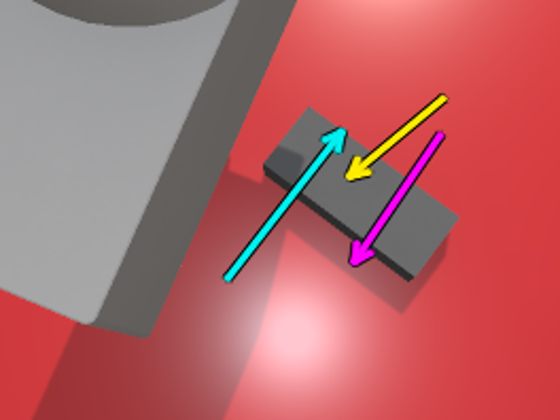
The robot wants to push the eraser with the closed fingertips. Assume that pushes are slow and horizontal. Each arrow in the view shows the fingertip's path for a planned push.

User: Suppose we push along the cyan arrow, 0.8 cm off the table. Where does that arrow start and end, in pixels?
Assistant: From (227, 278) to (341, 131)

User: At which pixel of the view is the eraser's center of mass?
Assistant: (359, 195)

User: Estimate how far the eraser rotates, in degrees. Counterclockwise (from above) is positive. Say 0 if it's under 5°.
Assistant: -46
